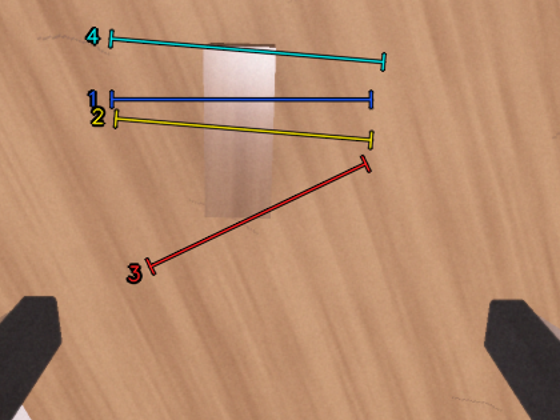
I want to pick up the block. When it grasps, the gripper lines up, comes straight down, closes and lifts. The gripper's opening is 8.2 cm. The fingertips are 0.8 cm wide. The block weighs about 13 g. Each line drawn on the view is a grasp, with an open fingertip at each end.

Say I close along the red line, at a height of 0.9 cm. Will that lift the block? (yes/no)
no
